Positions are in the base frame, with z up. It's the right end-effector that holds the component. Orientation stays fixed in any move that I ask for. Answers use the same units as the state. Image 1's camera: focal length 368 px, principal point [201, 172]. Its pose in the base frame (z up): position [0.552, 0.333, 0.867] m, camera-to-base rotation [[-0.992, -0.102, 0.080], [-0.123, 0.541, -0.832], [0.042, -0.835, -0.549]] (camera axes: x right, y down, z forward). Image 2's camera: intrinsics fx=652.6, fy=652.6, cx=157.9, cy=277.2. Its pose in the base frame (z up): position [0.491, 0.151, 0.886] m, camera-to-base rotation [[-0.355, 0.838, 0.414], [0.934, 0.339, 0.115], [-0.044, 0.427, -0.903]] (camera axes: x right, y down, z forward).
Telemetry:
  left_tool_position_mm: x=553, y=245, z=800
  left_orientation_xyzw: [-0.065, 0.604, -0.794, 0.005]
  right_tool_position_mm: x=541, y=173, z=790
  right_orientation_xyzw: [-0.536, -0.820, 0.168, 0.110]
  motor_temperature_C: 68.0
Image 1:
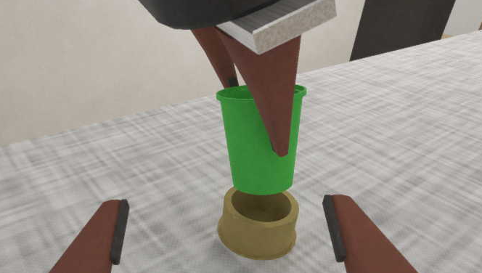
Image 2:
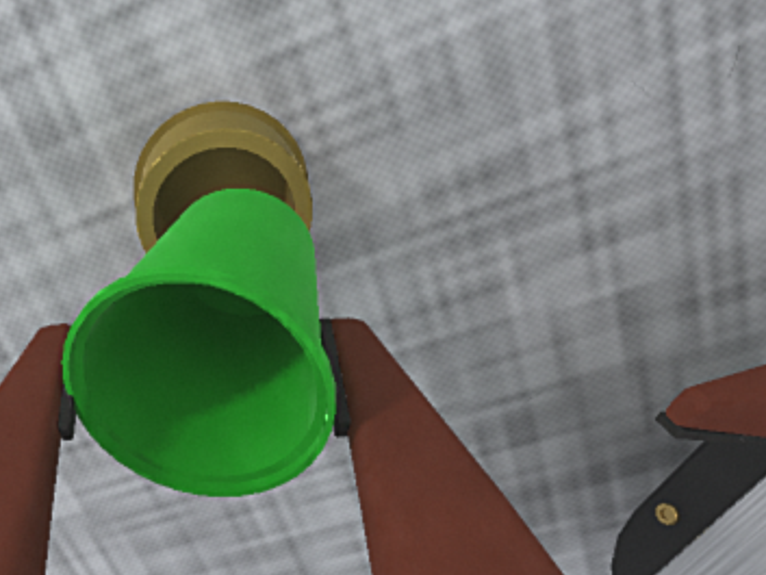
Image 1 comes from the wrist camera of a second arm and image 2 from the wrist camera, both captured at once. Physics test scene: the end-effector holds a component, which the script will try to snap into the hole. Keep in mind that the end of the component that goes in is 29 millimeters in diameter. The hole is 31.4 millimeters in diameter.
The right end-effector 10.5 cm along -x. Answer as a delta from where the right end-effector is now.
x=-105, y=0, z=0

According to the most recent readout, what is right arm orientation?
[-0.536, -0.820, 0.168, 0.110]
